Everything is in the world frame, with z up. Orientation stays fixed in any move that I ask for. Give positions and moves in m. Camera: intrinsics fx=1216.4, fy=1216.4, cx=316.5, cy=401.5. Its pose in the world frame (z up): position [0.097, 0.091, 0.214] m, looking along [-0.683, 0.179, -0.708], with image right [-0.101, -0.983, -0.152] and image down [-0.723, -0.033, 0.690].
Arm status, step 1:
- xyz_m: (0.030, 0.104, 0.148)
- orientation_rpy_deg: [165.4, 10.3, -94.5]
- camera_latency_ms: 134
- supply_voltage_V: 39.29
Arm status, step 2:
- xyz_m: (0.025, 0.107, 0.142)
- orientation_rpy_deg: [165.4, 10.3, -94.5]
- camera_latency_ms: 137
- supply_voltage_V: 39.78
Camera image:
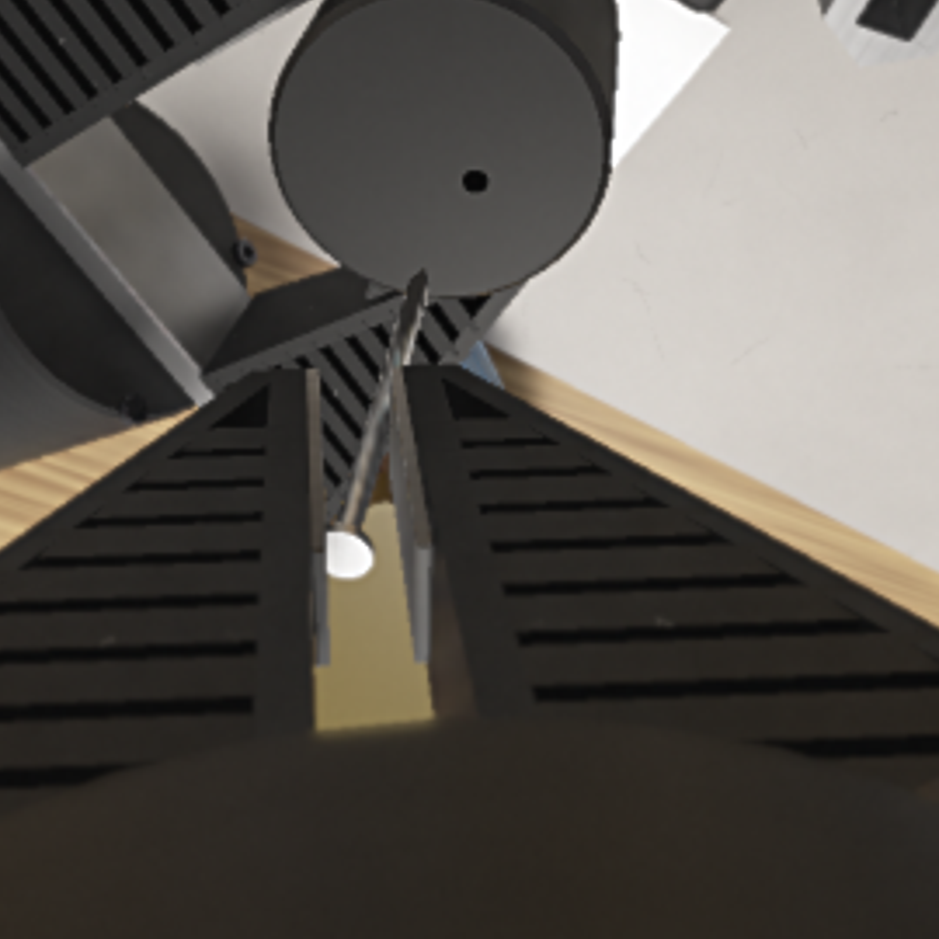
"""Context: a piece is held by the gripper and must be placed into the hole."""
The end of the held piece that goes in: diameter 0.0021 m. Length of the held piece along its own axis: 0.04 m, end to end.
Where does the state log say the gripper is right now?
(0.025, 0.107, 0.142)
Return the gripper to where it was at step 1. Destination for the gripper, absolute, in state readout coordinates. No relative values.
(0.030, 0.104, 0.148)
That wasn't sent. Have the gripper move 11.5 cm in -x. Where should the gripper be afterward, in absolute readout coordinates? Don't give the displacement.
(-0.090, 0.107, 0.142)
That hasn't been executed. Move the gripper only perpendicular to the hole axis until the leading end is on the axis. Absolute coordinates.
(0.024, 0.104, 0.142)
